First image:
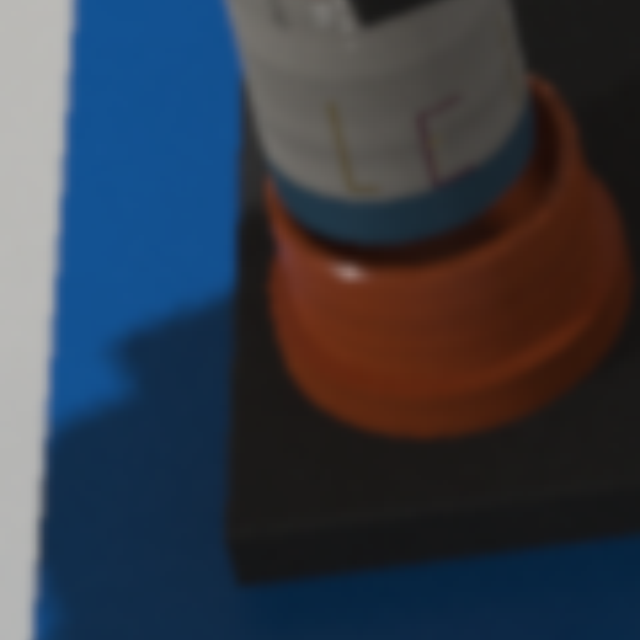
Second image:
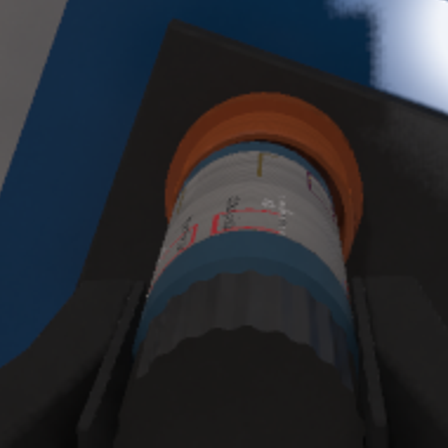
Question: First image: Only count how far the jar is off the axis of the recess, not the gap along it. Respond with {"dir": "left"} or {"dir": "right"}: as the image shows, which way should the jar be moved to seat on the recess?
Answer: {"dir": "right"}
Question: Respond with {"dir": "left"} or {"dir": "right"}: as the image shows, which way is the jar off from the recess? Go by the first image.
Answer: {"dir": "left"}
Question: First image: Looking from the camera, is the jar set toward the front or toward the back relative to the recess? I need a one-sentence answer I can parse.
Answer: It is set toward the front.
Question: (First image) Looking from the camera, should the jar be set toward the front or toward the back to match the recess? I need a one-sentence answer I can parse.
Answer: It should be set toward the back.
